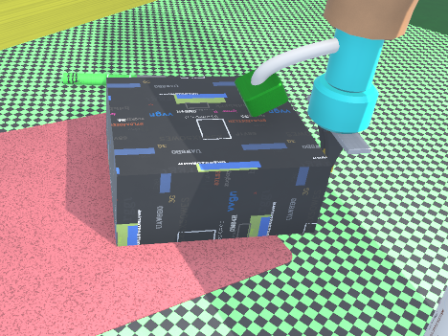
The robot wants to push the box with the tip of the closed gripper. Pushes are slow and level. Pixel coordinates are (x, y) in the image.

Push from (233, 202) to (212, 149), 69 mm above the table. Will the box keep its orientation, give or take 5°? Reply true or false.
true
